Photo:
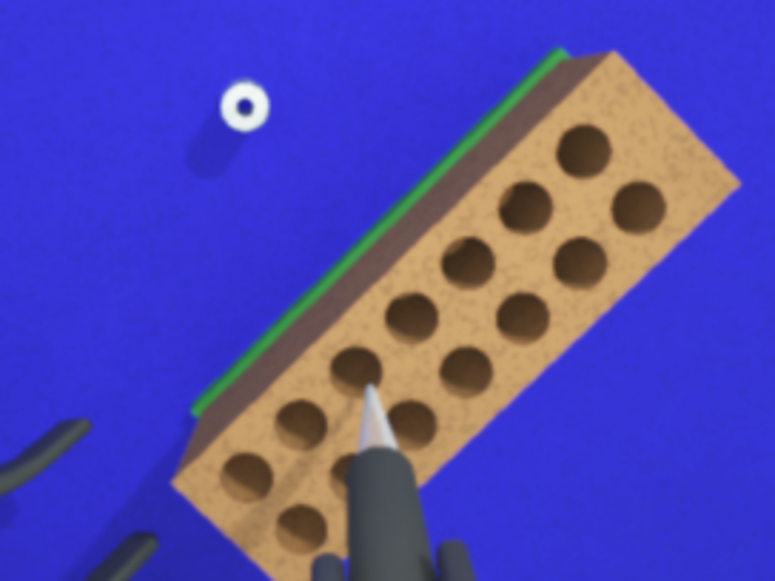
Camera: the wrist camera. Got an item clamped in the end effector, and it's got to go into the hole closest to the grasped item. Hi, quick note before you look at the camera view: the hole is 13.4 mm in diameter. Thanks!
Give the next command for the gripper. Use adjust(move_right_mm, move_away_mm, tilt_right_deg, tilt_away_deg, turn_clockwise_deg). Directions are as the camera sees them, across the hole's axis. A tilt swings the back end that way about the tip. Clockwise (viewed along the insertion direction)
adjust(-3.0, -2.9, 0, 0, 0)
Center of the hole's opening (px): [355, 372]
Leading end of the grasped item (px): [370, 388]
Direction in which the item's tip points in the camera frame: [0.00, -0.12, 0.99]
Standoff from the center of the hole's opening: 5 mm
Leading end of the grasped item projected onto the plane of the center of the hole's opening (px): [369, 382]
